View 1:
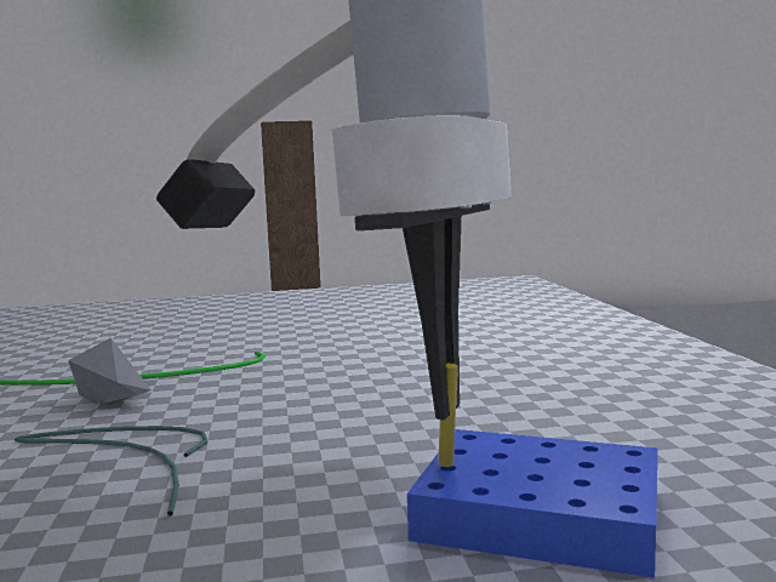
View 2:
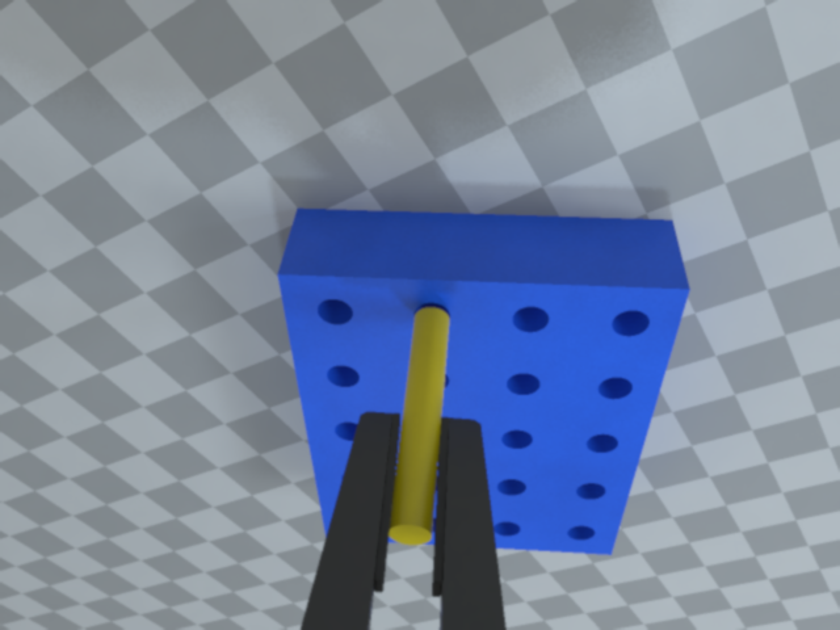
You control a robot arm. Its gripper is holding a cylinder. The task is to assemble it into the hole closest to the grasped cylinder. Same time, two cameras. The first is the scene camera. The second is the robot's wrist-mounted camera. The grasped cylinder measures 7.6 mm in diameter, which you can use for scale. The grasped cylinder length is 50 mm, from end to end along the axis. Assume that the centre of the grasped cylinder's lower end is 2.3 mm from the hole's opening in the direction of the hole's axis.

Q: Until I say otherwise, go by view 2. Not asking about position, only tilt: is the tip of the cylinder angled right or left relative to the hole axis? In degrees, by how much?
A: right, 0.7°
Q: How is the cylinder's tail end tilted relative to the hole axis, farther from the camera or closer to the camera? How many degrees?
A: farther, 3.9°
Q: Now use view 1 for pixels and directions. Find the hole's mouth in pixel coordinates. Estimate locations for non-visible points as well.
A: [448, 468]
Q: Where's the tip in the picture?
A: [445, 463]
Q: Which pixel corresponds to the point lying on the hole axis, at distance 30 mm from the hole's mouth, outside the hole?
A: [446, 409]
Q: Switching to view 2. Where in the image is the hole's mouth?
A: [432, 315]
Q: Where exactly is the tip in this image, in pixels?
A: [431, 319]
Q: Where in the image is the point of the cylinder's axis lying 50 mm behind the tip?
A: [410, 534]
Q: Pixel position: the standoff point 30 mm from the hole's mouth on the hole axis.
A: [422, 425]
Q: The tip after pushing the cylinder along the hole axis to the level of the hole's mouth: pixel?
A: [432, 312]
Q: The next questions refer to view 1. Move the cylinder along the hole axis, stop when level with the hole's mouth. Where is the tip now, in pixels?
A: [446, 467]
